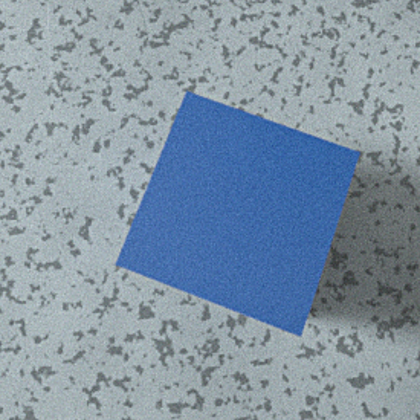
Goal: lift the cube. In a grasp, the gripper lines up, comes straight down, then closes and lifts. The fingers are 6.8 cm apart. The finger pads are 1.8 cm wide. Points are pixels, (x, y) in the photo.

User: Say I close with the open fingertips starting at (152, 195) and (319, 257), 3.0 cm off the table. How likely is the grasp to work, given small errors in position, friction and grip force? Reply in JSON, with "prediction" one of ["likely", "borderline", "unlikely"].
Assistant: {"prediction": "likely"}
